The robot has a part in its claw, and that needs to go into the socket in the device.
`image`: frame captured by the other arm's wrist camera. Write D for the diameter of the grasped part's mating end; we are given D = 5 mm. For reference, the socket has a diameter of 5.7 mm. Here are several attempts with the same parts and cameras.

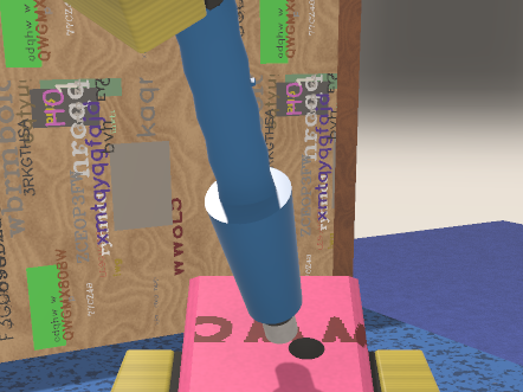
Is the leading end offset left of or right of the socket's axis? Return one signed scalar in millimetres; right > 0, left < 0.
-4
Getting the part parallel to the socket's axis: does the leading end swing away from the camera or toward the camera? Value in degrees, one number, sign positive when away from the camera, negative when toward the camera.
-10.7
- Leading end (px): [281, 332]
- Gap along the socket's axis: 4 mm

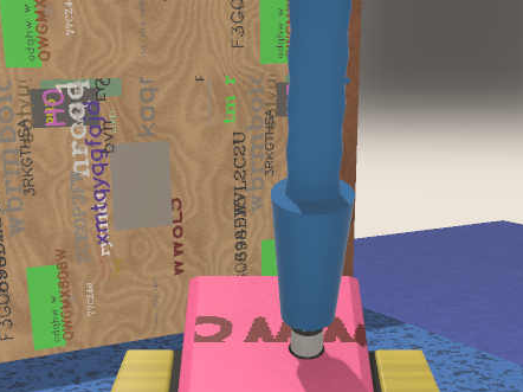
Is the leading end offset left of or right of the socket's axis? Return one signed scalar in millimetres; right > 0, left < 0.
0
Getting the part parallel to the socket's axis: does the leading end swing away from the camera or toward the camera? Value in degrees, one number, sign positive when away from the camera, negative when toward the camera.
0.0
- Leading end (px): [306, 347]
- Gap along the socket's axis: 0 mm

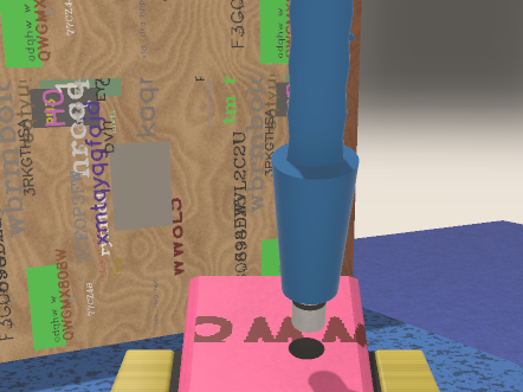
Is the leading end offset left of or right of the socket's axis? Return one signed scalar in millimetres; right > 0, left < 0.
0
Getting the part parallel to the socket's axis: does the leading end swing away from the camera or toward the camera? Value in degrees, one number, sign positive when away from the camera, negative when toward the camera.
0.0
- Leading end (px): [308, 323]
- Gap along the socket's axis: 6 mm

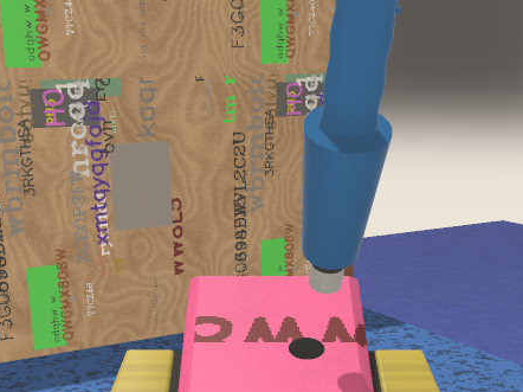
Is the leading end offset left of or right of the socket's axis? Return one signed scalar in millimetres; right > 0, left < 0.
2
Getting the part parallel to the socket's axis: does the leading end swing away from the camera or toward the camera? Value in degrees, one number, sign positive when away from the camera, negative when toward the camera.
-7.7
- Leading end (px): [325, 283]
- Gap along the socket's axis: 11 mm

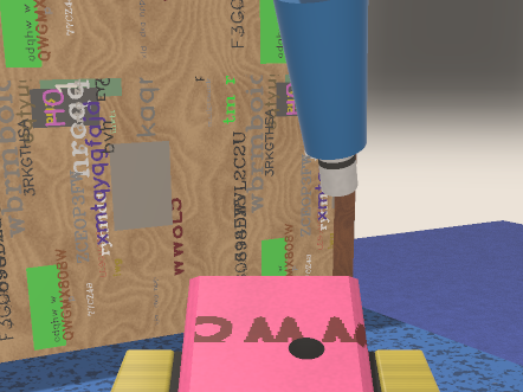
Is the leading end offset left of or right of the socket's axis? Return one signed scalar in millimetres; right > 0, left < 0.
4
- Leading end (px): [339, 188]
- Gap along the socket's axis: 27 mm
